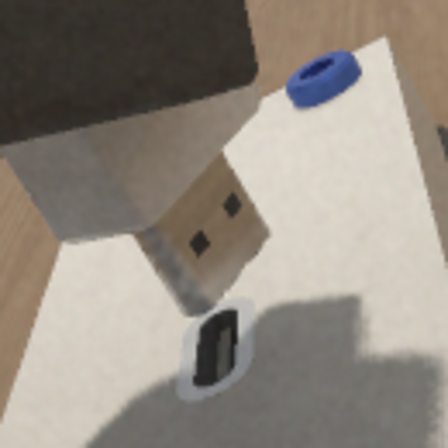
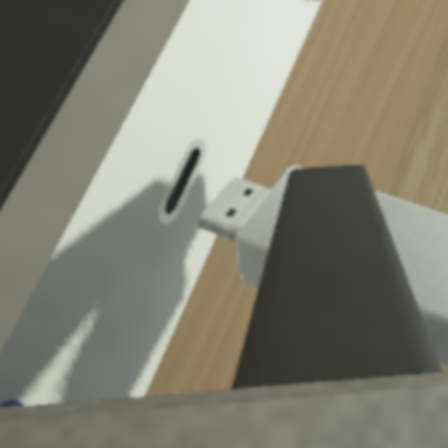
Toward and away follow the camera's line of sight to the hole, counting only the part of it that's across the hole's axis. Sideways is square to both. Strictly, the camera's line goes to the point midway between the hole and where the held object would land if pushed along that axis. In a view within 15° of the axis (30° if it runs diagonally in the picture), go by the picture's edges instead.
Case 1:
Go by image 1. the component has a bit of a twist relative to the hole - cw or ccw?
cw

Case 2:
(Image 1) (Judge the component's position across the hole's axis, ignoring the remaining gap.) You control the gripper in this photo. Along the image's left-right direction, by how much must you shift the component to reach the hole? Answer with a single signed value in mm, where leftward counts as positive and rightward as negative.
+3 mm

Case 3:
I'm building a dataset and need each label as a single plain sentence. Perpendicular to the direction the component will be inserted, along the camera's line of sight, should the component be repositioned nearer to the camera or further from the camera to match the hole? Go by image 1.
It should be repositioned further from the camera.
